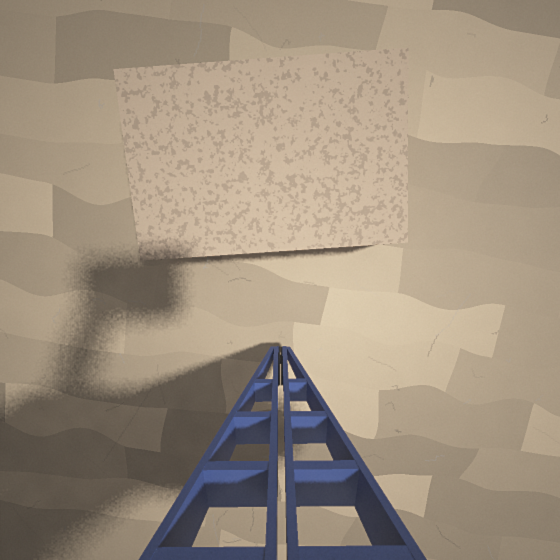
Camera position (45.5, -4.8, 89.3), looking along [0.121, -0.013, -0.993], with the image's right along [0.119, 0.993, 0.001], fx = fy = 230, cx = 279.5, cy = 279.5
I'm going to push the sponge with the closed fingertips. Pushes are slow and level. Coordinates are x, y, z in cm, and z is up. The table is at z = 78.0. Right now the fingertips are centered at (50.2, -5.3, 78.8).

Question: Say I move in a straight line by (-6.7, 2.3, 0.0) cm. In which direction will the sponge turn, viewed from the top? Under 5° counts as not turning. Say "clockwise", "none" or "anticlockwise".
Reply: anticlockwise

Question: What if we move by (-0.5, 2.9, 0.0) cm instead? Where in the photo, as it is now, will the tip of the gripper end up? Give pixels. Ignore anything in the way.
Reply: (339, 334)
